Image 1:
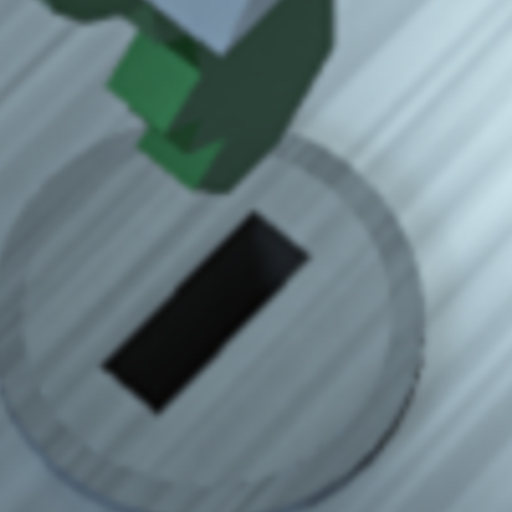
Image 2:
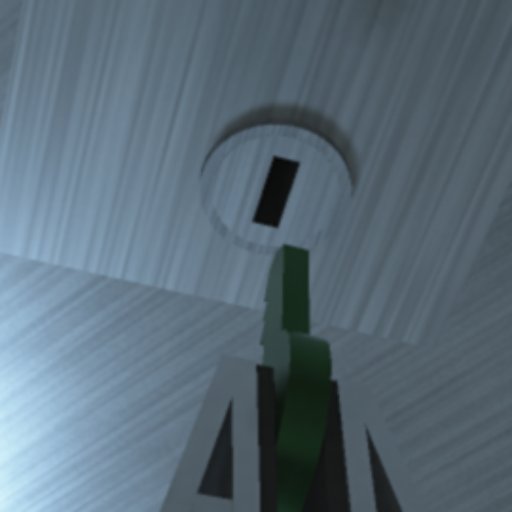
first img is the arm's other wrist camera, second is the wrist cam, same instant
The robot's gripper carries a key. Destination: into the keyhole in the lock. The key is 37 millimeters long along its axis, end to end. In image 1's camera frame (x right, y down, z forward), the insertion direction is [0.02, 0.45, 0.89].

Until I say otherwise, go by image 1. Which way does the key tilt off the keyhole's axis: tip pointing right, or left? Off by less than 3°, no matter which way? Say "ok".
ok

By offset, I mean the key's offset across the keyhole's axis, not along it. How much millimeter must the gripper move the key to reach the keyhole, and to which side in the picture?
1 mm to the left

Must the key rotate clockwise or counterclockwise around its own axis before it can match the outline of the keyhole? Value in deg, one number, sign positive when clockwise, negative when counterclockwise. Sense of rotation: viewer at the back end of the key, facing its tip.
0

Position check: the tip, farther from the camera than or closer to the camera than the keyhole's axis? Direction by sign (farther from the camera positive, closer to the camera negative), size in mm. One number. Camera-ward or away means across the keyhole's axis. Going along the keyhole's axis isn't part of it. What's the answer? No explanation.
0

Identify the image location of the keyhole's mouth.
x=206, y=311

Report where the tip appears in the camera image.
x=226, y=147

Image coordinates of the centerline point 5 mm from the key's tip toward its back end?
x=222, y=82

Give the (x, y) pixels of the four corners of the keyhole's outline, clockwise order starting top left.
x=253, y=208, x=313, y=257, x=158, y=417, x=98, y=367

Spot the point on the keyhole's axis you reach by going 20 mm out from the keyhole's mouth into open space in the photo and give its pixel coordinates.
x=204, y=89

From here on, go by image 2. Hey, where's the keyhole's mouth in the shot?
x=275, y=192

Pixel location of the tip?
x=284, y=264

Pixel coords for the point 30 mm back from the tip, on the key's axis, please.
x=280, y=454

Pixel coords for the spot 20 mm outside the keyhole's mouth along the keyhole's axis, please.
x=279, y=293

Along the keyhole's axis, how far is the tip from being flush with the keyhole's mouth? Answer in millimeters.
15 mm

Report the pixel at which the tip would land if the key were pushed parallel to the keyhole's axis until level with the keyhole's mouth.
x=281, y=189

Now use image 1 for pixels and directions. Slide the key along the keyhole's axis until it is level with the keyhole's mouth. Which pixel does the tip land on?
x=225, y=310

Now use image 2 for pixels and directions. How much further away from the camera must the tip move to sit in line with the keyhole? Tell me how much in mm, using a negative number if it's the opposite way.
0
